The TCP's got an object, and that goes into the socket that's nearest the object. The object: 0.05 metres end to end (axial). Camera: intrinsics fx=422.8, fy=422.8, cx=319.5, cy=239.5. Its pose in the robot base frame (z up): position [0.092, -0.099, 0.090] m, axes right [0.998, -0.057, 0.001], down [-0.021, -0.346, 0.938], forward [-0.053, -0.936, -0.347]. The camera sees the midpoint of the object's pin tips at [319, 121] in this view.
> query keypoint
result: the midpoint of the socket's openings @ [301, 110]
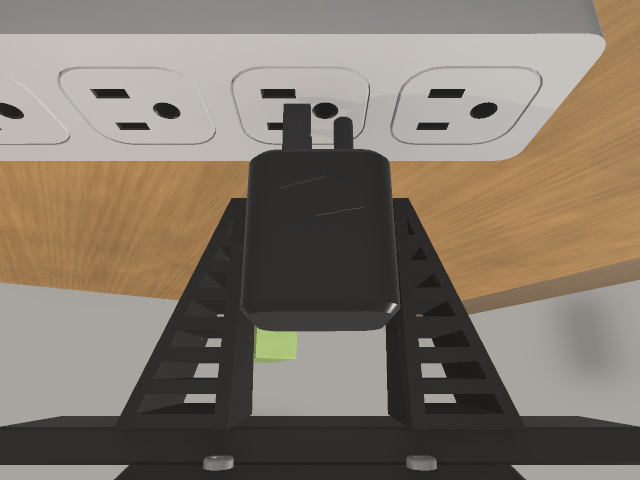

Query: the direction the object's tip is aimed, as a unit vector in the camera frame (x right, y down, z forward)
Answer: [-0.01, -0.94, 0.35]
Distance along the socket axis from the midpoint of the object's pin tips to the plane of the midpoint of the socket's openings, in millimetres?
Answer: 2.3 mm
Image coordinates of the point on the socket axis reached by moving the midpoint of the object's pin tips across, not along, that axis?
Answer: [301, 118]
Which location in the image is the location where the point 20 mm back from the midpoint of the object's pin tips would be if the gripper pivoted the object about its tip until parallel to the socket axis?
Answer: [319, 193]
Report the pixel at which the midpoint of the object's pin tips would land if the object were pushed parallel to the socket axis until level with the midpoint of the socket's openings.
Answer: [319, 113]
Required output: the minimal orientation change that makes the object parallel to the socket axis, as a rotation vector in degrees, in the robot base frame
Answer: [0, 0, 0]
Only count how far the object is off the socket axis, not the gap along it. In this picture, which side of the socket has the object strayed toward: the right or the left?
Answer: It has strayed toward the right.
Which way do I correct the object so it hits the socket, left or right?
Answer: left
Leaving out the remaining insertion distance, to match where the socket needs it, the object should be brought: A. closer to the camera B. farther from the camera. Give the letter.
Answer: A
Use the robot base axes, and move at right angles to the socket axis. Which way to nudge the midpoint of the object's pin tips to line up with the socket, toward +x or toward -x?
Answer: -x
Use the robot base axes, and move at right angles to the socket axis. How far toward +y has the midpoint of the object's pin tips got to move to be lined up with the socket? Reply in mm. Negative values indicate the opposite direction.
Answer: 1.3
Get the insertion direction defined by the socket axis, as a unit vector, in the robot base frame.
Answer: [0.00, 0.00, -1.00]
